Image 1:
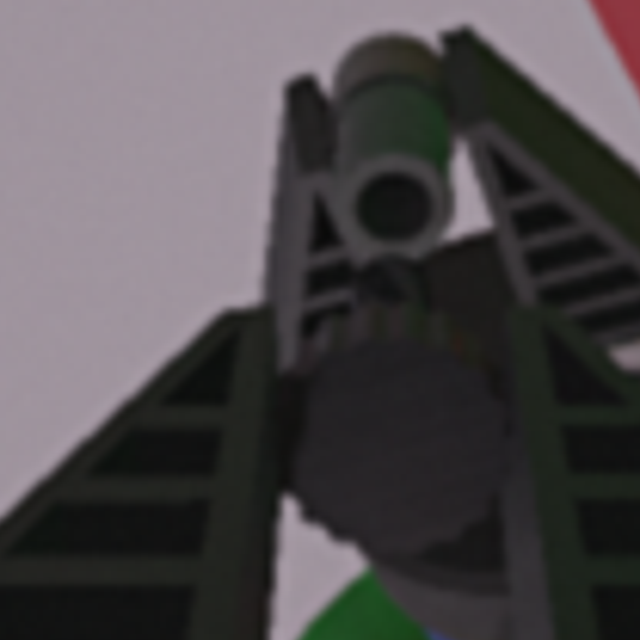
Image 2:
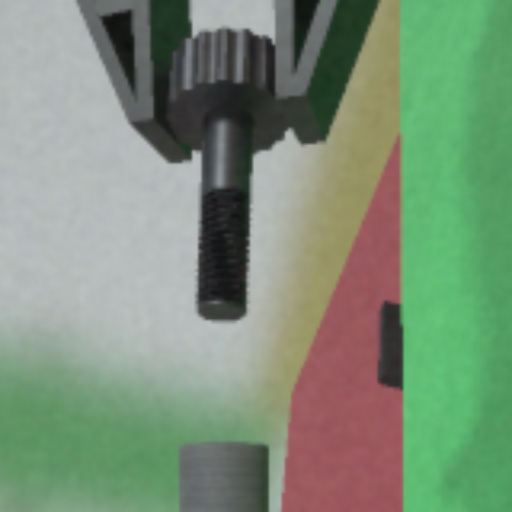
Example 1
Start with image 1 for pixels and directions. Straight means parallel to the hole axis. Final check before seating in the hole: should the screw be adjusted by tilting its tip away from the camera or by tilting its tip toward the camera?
It should be adjusted by tilting its tip 7° toward the camera.
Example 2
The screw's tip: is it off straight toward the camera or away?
Away, by 7°.
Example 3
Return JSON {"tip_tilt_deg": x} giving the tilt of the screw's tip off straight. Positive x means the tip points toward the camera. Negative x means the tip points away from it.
{"tip_tilt_deg": -7}
